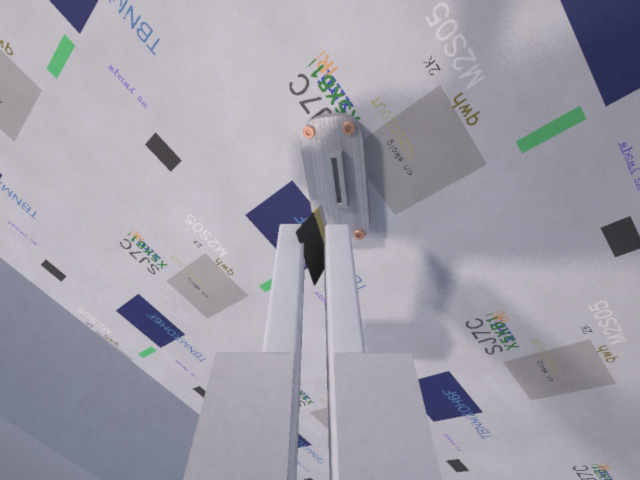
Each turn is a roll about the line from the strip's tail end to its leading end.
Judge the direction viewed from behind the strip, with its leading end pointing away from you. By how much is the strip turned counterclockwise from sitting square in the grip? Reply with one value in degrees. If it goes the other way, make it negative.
18

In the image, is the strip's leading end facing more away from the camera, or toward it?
away

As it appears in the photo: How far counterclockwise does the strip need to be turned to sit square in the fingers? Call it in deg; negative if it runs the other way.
-18
